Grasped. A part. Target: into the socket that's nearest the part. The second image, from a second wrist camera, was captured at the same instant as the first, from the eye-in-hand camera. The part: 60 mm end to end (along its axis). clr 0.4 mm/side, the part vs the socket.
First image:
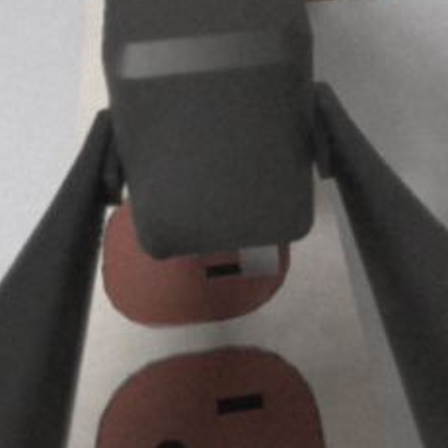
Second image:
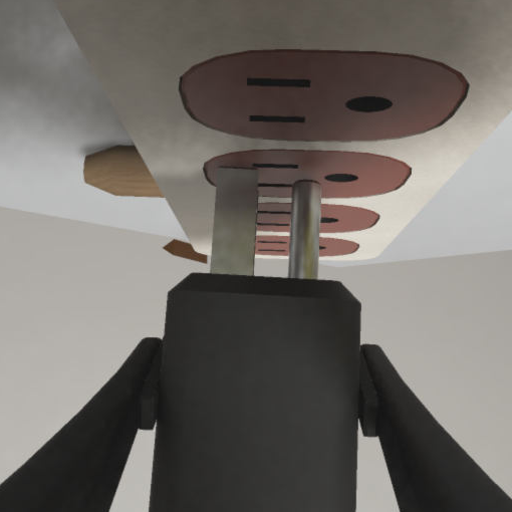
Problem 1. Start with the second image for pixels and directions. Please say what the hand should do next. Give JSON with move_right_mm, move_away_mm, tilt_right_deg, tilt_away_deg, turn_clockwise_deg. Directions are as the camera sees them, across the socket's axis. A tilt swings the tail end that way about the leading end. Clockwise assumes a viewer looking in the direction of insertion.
{"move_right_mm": 5.7, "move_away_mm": 2.4, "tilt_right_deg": 1, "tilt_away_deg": 1, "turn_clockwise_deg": 0}
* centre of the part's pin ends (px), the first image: [227, 244]
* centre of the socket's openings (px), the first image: [195, 242]
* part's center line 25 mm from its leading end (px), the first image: [217, 148]
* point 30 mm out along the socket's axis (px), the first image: [175, 125]
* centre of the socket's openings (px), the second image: [305, 176]
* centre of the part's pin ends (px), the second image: [271, 180]
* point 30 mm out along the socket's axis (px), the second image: [302, 362]
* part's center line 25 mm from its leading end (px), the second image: [262, 336]
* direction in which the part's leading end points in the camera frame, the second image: [0.06, -0.97, 0.25]
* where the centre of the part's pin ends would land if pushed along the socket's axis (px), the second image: [271, 172]
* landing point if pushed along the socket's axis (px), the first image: [227, 248]
